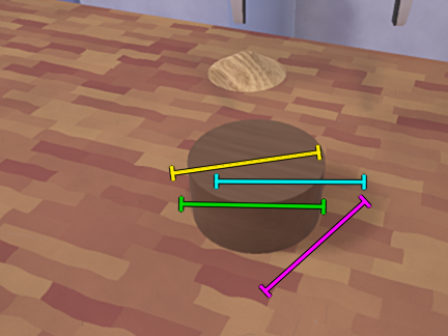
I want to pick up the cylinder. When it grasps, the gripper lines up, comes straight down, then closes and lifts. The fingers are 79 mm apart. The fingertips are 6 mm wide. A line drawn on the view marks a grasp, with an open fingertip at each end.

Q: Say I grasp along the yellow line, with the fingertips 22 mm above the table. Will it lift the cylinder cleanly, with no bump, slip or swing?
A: Yes
